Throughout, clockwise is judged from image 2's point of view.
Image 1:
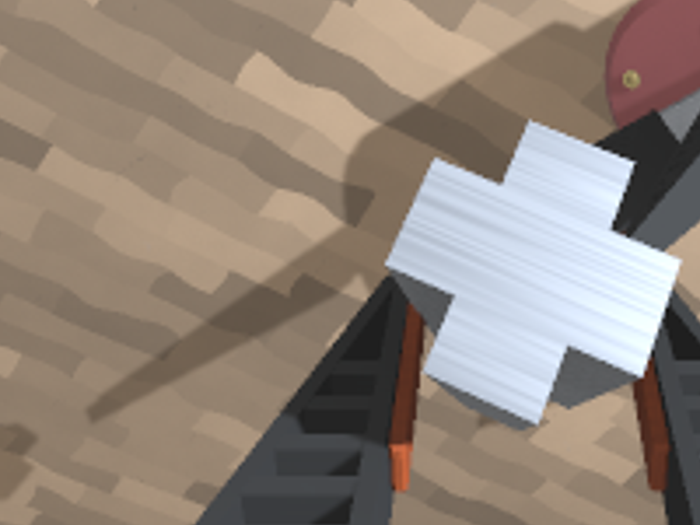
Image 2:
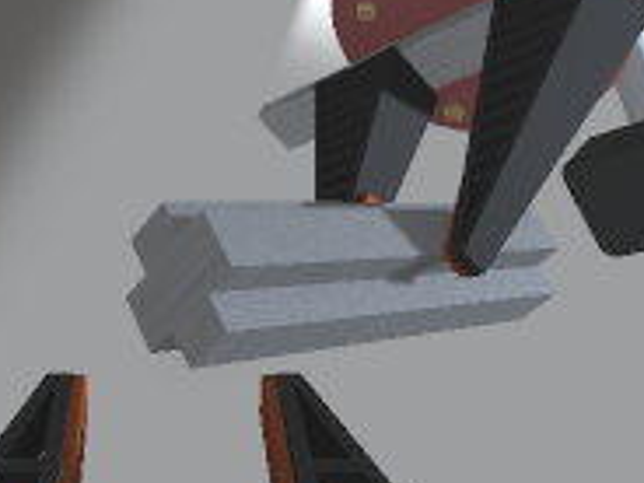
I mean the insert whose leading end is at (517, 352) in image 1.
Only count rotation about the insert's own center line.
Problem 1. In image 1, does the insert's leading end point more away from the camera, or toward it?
Away
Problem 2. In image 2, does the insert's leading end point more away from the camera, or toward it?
Toward
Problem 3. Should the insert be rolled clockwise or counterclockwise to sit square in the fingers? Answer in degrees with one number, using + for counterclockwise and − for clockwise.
-23
